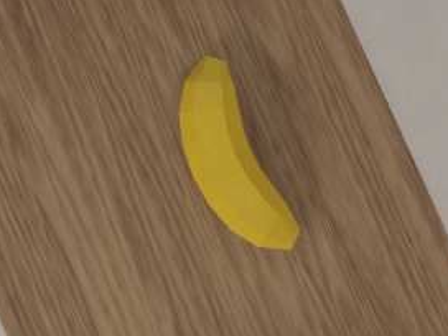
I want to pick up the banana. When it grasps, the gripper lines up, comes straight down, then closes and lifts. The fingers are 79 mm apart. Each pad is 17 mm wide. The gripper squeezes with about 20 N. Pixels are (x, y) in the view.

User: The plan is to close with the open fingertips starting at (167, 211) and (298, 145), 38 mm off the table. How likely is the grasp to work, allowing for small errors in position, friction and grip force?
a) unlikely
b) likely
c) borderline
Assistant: a
